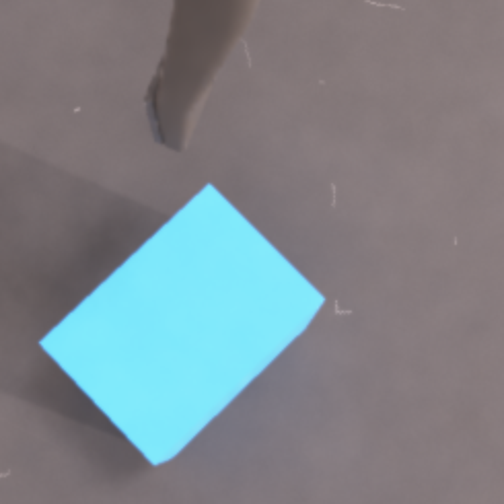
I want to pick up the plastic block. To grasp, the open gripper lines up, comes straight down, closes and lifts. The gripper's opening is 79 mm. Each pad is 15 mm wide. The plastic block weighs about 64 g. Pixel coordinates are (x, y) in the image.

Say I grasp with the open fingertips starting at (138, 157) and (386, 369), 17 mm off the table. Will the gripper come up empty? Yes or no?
No
